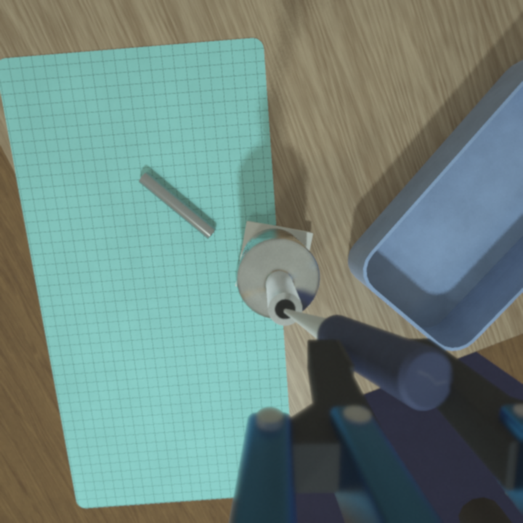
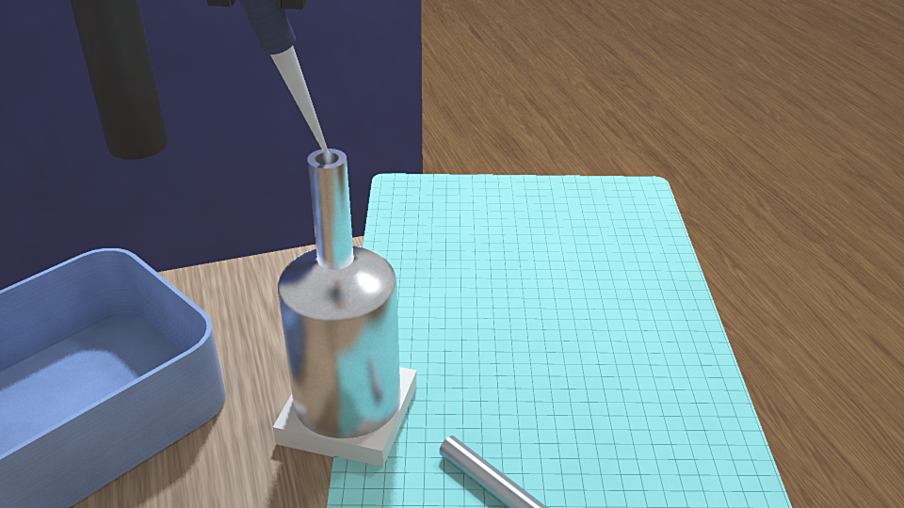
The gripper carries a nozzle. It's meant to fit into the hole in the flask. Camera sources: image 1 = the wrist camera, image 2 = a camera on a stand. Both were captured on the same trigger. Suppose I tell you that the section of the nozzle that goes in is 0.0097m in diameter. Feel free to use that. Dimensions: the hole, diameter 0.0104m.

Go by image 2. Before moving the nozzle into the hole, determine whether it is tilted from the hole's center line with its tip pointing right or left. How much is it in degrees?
16° right

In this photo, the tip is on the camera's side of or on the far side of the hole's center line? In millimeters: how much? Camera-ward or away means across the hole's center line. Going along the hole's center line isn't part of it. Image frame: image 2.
0.0 mm

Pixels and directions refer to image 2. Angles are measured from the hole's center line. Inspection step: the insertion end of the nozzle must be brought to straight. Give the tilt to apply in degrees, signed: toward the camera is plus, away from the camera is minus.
5°

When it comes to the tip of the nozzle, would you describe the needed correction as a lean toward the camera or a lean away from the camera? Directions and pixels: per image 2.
Toward
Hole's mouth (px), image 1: [285, 309]
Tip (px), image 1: [285, 311]
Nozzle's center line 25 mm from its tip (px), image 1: [304, 320]
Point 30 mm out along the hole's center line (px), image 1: [290, 331]
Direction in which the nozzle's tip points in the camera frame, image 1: [-0.25, -0.02, 0.97]
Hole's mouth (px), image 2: [327, 158]
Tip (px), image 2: [326, 152]
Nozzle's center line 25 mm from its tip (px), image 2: [305, 105]
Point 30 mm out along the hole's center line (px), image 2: [321, 95]
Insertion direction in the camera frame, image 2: [-0.01, 0.80, 0.60]
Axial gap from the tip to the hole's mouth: 2.8 mm
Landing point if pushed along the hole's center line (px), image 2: [326, 158]
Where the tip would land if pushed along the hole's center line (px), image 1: [285, 309]
